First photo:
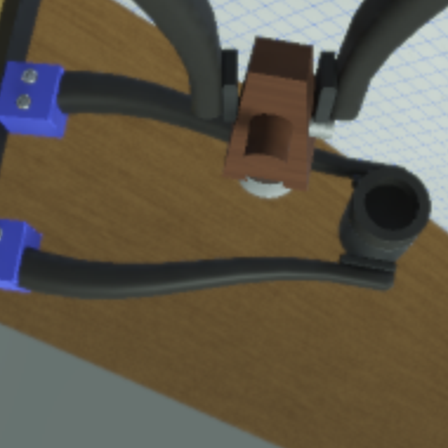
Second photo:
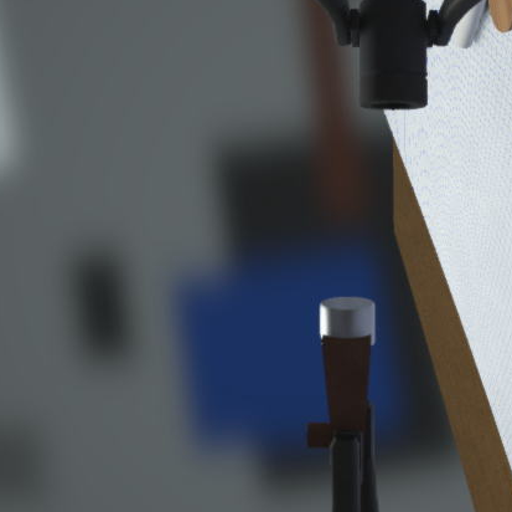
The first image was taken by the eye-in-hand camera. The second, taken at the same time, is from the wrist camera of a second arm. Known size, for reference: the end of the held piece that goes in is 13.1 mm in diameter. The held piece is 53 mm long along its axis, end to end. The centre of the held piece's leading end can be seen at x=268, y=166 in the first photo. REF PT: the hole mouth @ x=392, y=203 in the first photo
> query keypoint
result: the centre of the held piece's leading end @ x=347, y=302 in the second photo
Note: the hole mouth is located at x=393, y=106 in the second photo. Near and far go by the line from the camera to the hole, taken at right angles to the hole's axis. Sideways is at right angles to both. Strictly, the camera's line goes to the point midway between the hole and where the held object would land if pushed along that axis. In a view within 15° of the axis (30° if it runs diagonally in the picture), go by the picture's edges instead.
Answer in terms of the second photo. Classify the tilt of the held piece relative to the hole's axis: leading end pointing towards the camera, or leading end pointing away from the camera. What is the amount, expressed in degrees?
0°
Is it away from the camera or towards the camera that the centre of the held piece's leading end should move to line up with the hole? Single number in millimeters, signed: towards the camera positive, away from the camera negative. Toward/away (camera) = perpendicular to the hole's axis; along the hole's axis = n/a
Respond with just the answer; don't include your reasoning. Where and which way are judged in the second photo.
-31
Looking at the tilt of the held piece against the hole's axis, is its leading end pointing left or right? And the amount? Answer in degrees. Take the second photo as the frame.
0°
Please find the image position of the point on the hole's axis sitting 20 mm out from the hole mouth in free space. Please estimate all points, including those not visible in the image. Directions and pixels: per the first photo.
x=405, y=181
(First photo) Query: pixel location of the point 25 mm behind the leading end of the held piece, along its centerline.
x=273, y=123
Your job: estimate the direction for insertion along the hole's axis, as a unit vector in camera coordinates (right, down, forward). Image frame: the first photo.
[0.03, -0.01, 1.00]
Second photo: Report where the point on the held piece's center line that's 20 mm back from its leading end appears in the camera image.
x=348, y=380
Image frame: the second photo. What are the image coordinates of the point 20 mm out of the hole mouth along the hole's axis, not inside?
x=393, y=174
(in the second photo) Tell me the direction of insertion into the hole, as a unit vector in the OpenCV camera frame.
[0.00, -1.00, -0.09]
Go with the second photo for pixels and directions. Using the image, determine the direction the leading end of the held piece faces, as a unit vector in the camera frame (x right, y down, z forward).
[0.00, -1.00, -0.09]
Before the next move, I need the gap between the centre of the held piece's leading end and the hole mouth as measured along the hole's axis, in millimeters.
51
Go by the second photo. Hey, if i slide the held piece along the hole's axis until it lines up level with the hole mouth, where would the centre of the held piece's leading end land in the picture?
x=346, y=88
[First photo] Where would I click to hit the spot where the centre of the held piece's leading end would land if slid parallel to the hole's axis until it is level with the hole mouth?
x=260, y=227
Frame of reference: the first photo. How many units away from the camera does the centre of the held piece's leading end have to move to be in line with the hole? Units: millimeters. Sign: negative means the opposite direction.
18
